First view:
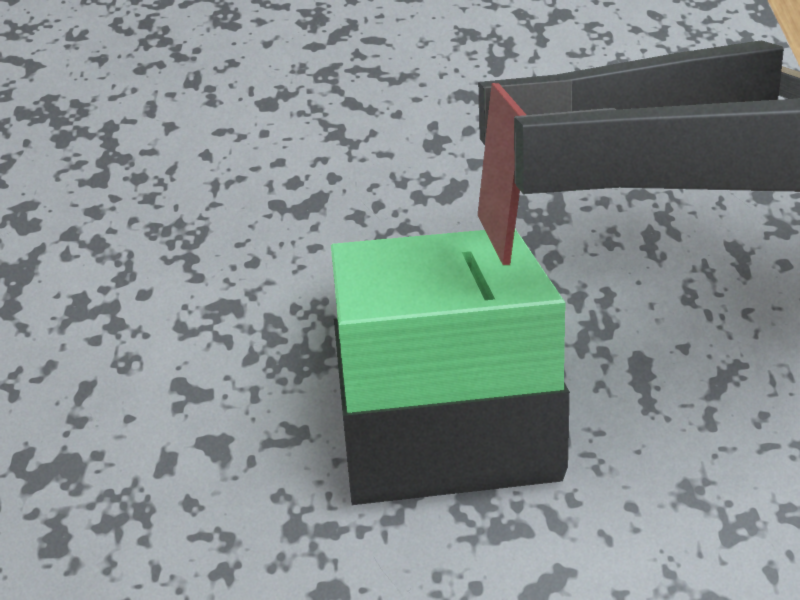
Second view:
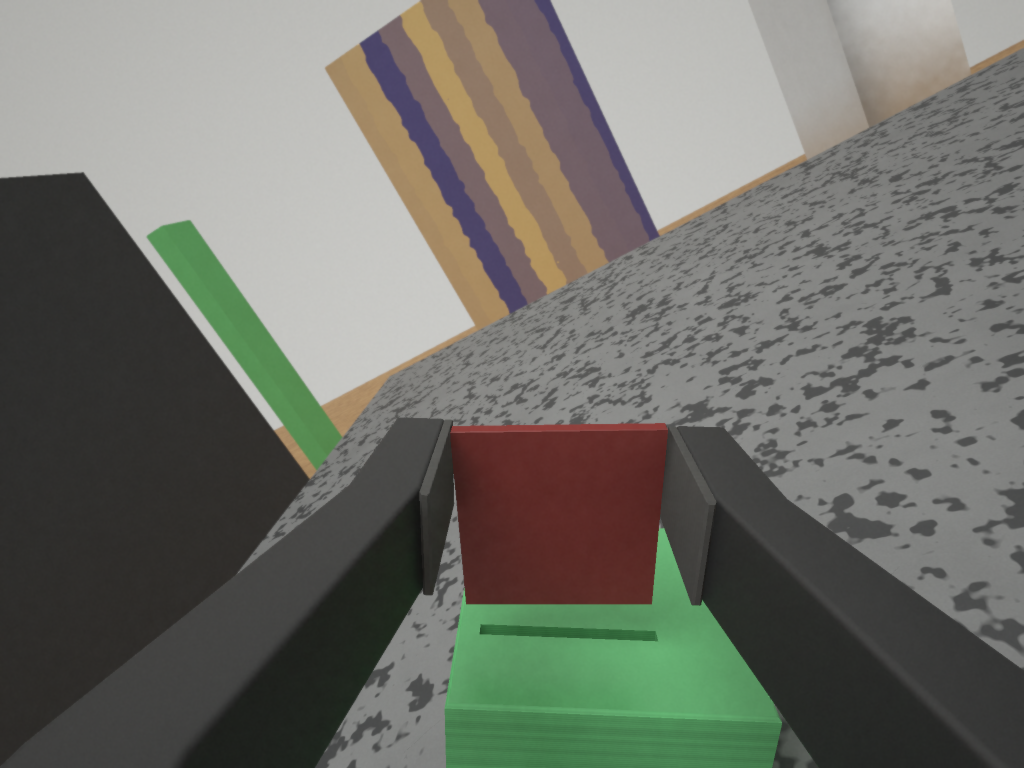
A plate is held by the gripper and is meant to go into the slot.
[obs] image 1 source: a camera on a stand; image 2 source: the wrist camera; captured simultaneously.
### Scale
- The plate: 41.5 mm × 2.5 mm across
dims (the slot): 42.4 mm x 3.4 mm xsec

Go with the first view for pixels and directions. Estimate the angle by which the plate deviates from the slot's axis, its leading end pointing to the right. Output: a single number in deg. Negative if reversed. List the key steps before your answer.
Leading end at [492, 239]
30 mm back along its center line: [503, 148]
If it were straight, that would be at [491, 147]
The difference has a component of 12.2 px to the right
At about 3.27 px/mm, that's 12.2 / 3.27 = 3.7 mm
Its tail end leans asin(3.7 / 30) = 7° that way, so its leading end points to the left
=> -7
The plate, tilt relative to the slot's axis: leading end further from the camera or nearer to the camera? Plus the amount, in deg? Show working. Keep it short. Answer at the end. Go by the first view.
Leading end at [492, 239]
30 mm back along its center line: [503, 148]
If it were straight, that would be at [491, 147]
The difference has a component of 0.7 px nearer to the camera
At about 0.84 px/mm, that's 0.7 / 0.84 = 0.8 mm
Its tail end leans asin(0.8 / 30) = 2° that way, so its leading end points further from the camera
=> Further, 2 degrees
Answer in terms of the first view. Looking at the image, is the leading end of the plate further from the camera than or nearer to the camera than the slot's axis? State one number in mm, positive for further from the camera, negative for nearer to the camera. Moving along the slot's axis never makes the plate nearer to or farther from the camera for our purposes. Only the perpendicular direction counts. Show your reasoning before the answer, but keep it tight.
The first view: leading end at [492, 239], slot at [477, 274]
The second view: leading end at [558, 600], slot at [568, 632]
Let g be the gap along the axis, d the offset away from the first view's camera, and s the offset to the right in the first view
s ≈ 5.2 mm
In the first view it looks 11.2 mm out along the axis: 0.92 g + 0.39 d = 11.2
In the second view it looks -2.7 mm across the axis (right is positive): 1.0 d - 0.09 s = -2.7
Solving: g = 13.1 mm, d = -2.2 mm
=> -2.2
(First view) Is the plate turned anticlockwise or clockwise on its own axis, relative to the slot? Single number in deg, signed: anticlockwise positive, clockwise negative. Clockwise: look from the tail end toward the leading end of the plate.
0
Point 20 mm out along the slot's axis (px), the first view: [476, 216]
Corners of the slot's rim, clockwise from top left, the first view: [461, 252], [471, 251], [495, 299], [484, 300]
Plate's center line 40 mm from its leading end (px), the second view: [557, 451]
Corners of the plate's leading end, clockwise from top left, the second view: [467, 596], [650, 596], [651, 605], [466, 605]
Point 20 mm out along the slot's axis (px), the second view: [572, 562]
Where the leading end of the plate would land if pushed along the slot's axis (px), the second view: [555, 646]
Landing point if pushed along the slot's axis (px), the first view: [493, 276]
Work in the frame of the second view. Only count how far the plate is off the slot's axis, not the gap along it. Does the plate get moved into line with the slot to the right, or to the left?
right
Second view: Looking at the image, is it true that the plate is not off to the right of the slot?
Yes
